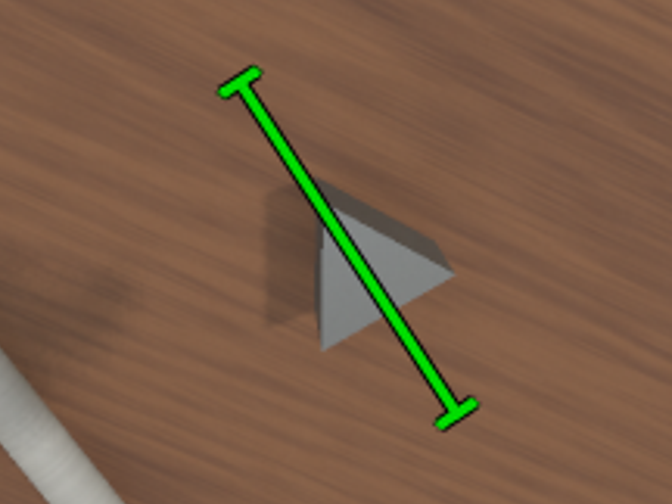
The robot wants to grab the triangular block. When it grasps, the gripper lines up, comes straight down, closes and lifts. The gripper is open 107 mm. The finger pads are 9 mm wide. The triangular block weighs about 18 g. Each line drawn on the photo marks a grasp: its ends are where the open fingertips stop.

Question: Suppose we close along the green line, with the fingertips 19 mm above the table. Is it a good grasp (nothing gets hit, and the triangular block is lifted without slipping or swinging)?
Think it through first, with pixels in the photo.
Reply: Open fingertips: (239, 82) and (456, 413)
Way in: clear.
The fingers overlap it by 11 mm from their tips.
Width at the pads: 33 mm
Once gripped, the pads press on it head-on.
Weight: about 18 g
Center of mass: (360, 259), 6 mm horizontally from the middle of where it's gripped
The pads can hold that.
Answer: Yes
